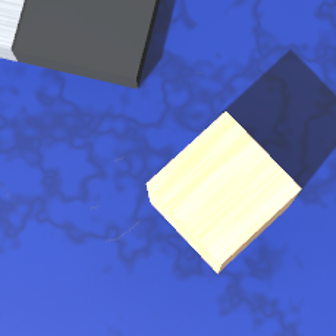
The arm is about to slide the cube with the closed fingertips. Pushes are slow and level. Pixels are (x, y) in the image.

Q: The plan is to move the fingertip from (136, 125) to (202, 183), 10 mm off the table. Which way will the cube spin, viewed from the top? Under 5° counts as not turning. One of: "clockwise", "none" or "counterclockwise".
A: none
